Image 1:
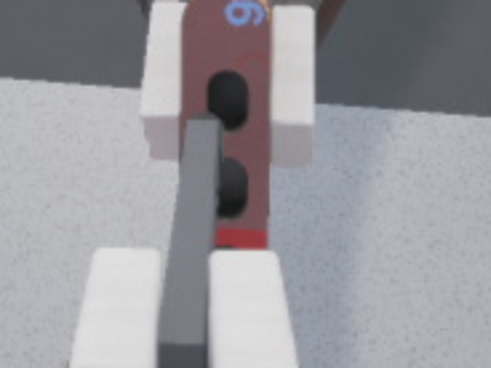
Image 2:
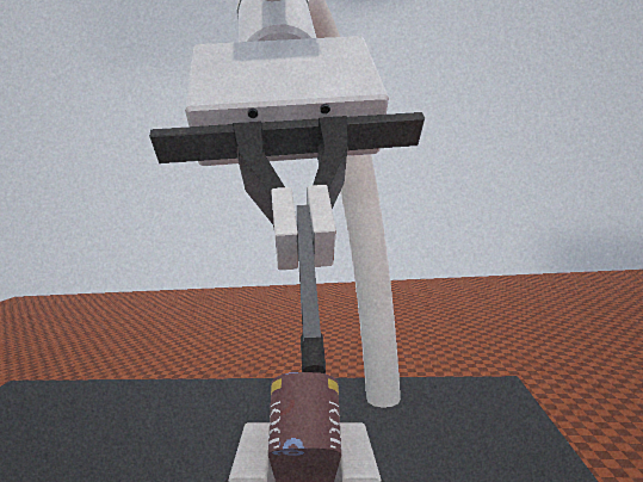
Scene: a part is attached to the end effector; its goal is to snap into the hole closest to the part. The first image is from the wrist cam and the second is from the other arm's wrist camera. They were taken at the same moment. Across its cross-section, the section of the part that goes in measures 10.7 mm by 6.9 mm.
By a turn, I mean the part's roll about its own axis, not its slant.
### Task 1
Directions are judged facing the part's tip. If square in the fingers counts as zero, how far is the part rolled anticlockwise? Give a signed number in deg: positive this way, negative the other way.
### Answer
0
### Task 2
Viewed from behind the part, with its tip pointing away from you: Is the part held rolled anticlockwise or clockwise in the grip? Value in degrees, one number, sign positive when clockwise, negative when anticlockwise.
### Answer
0
